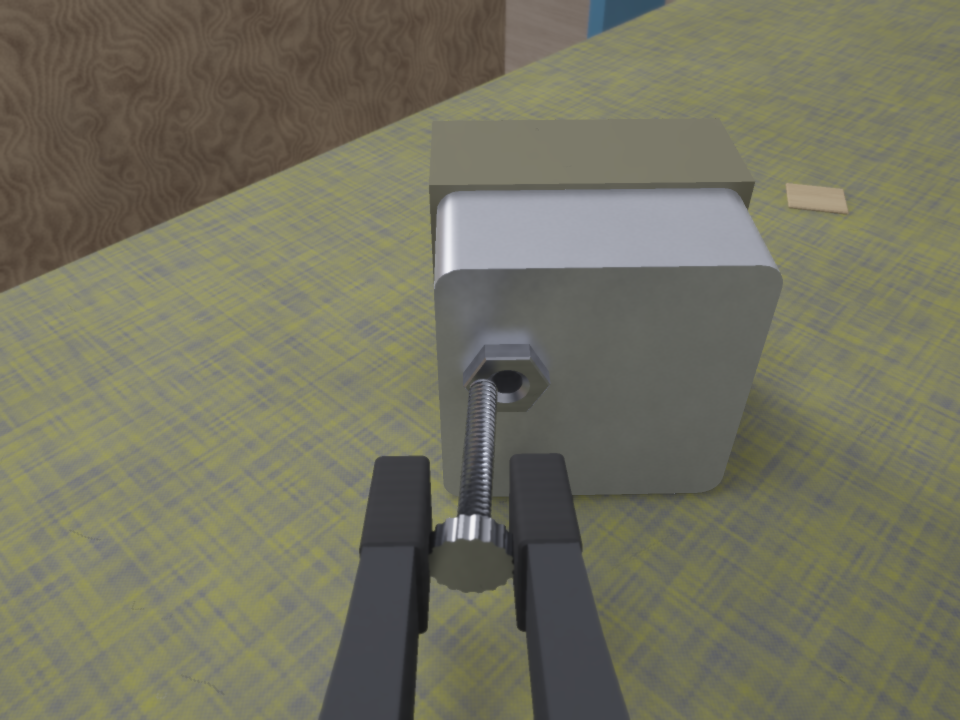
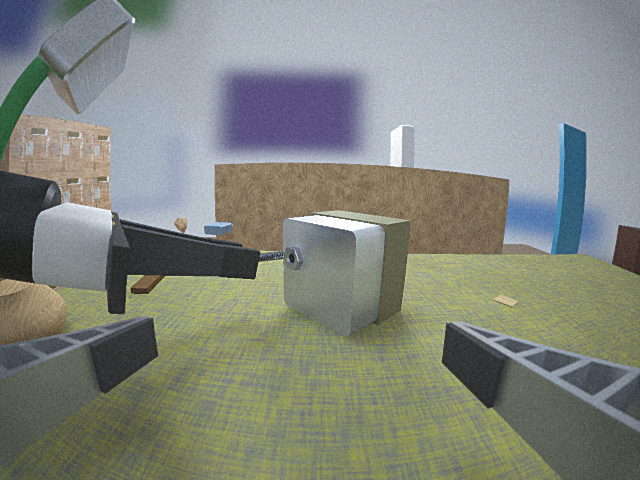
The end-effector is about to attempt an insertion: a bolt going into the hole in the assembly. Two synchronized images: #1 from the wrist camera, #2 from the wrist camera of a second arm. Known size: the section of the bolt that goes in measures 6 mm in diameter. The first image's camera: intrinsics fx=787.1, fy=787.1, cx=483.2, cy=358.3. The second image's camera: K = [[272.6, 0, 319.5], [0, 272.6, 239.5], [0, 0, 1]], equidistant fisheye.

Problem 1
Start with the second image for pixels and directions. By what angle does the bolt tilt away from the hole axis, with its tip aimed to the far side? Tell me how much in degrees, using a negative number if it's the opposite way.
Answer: -3
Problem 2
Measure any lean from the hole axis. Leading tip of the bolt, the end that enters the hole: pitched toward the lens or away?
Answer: Toward the lens
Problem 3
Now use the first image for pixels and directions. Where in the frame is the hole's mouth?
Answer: (507, 386)
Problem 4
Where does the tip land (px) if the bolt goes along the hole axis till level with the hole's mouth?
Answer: (483, 379)
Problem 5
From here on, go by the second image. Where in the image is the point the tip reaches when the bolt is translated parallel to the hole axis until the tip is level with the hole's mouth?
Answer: (285, 254)
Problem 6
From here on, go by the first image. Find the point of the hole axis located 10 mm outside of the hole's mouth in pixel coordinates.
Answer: (509, 421)
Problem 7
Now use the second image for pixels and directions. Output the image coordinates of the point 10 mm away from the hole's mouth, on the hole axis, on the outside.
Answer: (278, 261)
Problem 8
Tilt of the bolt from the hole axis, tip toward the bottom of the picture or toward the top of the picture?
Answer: down
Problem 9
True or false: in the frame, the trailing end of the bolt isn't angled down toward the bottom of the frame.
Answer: True
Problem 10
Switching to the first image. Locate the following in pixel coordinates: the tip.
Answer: (483, 389)
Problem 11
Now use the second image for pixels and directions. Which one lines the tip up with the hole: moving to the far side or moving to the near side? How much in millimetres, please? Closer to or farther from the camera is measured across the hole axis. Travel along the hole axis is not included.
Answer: 4.0 mm to the near side
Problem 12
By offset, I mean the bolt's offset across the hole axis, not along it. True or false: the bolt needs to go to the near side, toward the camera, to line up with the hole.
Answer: True
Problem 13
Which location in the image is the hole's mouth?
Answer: (290, 258)
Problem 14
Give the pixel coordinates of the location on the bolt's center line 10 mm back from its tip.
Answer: (270, 256)
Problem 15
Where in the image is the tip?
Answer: (282, 254)
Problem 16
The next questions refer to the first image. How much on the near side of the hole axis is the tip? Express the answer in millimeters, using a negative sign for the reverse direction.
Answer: 2.4
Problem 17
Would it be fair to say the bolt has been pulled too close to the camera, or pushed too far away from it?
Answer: pulled
